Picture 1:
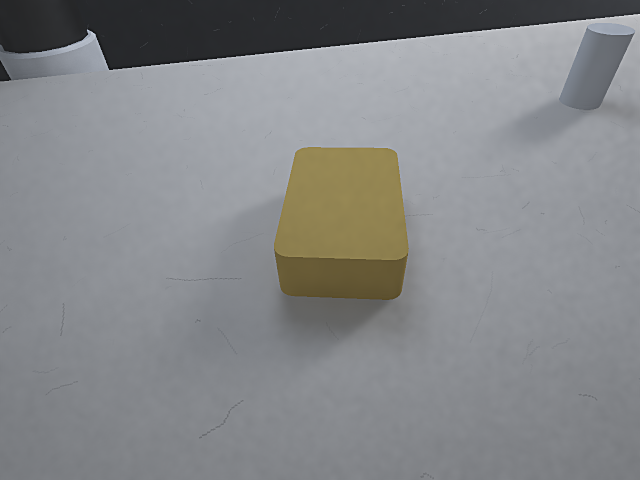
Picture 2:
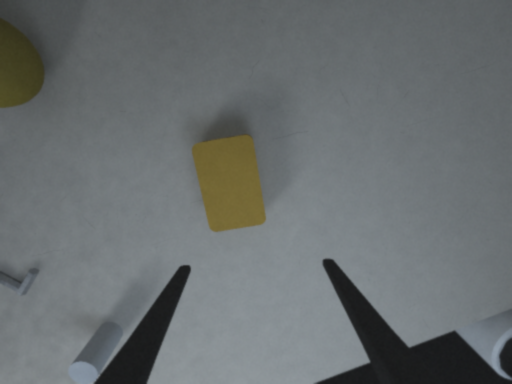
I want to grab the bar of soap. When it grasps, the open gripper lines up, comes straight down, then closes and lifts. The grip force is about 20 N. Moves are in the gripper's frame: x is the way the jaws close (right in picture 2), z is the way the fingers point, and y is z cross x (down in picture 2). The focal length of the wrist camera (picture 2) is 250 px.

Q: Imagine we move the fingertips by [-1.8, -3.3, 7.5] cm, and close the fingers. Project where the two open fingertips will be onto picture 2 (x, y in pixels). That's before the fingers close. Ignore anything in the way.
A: [186, 188] and [278, 184]

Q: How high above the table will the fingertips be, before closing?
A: 3.1 cm

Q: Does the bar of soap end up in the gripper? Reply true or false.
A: false
